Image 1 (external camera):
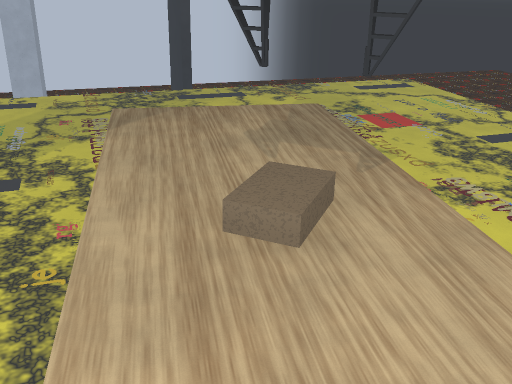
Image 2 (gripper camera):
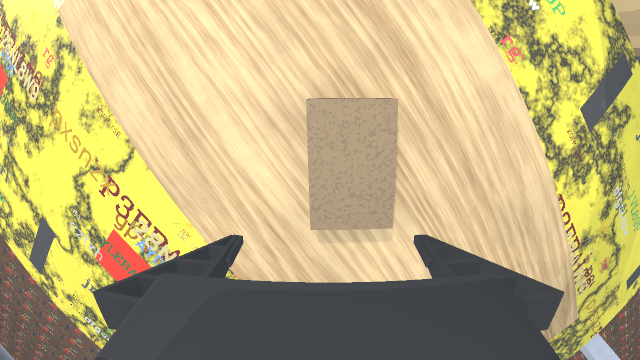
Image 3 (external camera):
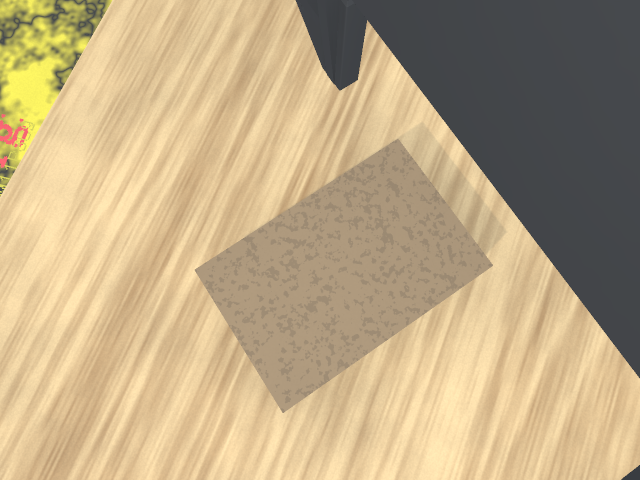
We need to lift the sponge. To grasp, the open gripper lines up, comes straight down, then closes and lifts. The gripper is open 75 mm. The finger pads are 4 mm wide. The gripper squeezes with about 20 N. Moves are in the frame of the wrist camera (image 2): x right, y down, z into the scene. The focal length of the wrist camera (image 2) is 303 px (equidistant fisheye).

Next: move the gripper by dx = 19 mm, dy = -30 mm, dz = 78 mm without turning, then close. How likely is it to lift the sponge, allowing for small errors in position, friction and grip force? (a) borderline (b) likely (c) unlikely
c

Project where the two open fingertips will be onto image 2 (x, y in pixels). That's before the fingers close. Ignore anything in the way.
(299, 174) and (406, 174)

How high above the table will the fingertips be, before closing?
35 mm

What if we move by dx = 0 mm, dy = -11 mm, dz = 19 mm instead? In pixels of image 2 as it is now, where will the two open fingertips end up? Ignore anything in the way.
(252, 210) and (403, 209)

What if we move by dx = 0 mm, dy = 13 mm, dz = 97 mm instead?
(275, 231) and (374, 231)

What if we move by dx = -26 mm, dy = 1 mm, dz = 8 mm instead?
(197, 236) and (353, 239)

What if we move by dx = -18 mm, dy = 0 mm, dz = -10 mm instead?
(197, 241) and (378, 244)
